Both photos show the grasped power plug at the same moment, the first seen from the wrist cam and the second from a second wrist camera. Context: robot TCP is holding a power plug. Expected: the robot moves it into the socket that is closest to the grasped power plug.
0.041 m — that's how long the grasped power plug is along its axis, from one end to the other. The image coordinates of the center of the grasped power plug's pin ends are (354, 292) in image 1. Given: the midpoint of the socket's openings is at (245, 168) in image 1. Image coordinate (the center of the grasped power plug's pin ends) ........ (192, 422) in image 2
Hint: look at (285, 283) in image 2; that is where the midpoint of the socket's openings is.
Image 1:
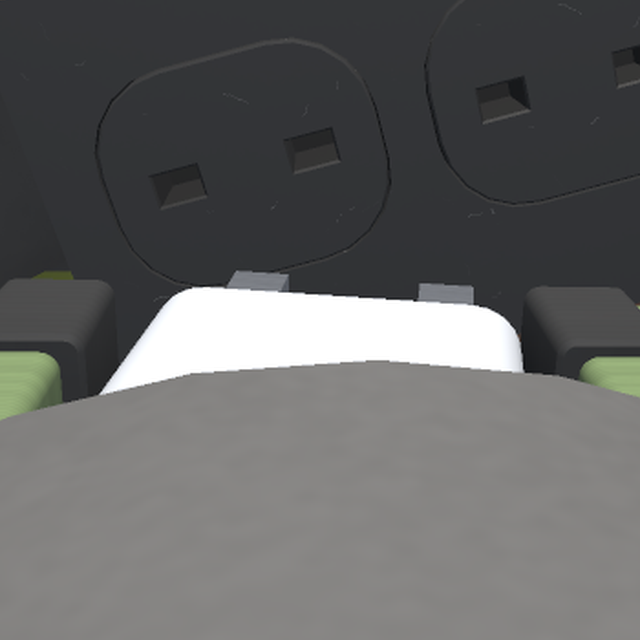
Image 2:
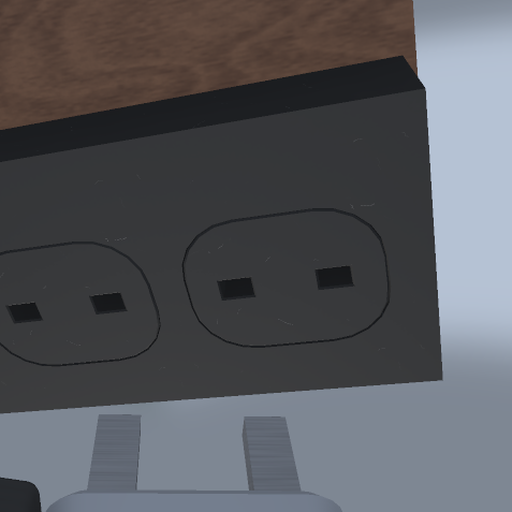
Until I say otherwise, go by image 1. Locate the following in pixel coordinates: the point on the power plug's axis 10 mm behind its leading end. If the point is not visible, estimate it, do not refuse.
(344, 326)

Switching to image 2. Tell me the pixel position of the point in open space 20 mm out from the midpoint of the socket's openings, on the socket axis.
(286, 346)

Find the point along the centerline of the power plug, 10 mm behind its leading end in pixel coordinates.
(193, 479)

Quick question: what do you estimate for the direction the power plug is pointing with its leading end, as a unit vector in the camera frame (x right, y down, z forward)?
[-0.04, -0.43, 0.90]

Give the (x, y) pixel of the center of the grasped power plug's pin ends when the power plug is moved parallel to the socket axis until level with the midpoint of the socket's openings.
(218, 256)

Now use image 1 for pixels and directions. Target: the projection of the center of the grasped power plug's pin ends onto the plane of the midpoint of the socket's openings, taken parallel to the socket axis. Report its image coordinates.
(341, 202)

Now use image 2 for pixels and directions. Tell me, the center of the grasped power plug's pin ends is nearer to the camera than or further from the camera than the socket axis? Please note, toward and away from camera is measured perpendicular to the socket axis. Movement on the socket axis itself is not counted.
nearer

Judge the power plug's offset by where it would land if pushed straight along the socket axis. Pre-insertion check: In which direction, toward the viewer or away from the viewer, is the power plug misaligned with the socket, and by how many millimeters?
Toward the viewer, 5.7 mm

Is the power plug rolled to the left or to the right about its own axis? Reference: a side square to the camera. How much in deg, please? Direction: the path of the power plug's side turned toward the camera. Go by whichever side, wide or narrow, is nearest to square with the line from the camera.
right, 4 deg

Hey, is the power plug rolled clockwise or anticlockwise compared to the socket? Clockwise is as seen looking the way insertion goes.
clockwise

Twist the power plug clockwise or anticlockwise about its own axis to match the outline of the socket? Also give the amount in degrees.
anticlockwise, 16 deg

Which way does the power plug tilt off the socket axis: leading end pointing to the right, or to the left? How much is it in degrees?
left, 9 deg

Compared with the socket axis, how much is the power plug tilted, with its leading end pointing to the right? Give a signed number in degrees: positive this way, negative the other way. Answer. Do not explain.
-9

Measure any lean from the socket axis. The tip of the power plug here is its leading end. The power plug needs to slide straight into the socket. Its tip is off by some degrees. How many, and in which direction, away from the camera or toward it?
3 degrees, away from the camera.

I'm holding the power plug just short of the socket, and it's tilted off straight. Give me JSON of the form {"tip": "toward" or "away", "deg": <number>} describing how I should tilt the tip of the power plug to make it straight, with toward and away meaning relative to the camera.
{"tip": "toward", "deg": 3}

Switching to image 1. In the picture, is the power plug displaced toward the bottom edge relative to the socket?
Yes

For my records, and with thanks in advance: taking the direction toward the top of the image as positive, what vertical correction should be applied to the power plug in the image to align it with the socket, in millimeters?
+5.7 mm
